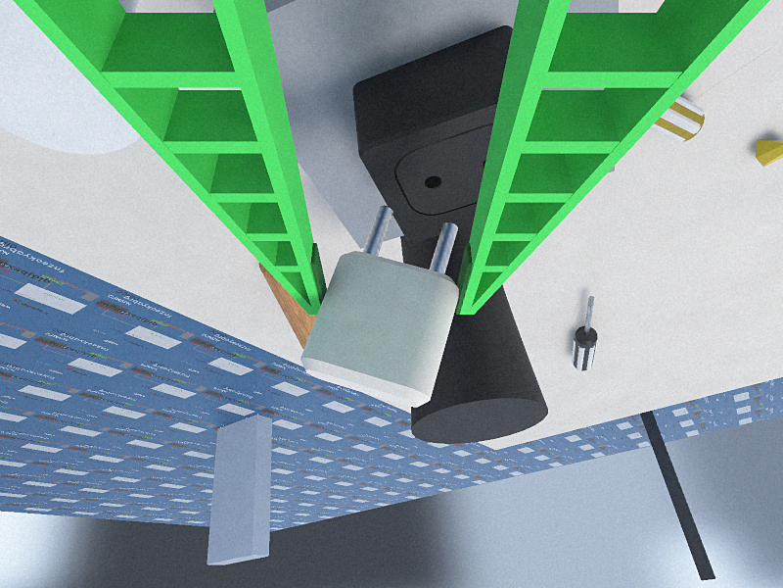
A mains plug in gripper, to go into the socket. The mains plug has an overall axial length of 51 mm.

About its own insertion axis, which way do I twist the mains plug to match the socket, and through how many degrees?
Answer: Counterclockwise, through 20 degrees.
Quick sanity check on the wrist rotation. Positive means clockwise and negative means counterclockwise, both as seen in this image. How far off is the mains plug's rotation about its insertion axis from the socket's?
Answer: 20°
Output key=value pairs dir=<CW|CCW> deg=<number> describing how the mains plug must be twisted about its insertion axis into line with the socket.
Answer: dir=CCW deg=20
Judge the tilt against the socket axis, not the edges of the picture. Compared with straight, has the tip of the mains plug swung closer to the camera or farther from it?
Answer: closer
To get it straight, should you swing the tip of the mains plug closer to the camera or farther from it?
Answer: farther
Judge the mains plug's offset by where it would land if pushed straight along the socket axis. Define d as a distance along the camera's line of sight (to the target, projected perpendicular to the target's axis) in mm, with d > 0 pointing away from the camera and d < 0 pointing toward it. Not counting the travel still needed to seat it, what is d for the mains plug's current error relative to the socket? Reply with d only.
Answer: -7.1
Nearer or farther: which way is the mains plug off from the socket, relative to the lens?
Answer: Nearer
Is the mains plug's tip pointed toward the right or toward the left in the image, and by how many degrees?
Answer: Toward the right, 24°
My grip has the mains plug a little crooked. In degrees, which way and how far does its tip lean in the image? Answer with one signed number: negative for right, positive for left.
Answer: -24°
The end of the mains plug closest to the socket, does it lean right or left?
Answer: It leans right.
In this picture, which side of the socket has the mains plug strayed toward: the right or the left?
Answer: It has strayed toward the left.
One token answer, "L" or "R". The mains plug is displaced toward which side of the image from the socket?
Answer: L
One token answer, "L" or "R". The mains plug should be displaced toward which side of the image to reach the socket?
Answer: R
